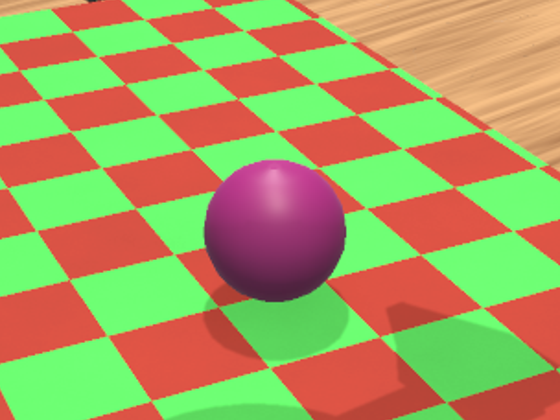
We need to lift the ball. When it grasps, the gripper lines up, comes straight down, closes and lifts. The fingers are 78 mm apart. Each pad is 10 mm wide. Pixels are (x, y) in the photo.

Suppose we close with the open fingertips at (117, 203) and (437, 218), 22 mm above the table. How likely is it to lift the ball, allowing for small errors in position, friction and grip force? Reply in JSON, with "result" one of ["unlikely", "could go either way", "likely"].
{"result": "could go either way"}
